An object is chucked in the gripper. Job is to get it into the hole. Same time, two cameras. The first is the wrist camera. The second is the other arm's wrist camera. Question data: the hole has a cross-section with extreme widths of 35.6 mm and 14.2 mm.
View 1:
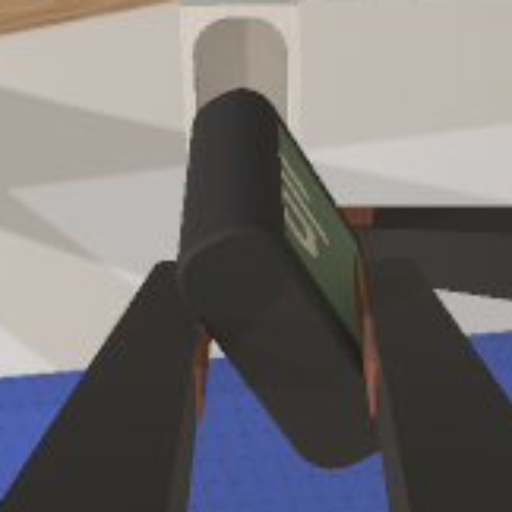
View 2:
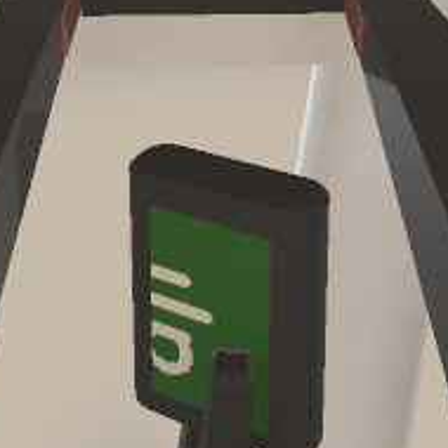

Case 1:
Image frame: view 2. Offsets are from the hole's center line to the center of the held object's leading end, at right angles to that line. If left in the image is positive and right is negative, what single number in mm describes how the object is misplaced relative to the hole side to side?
-2.1 mm
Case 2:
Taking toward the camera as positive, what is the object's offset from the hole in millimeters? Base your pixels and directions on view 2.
5.1 mm
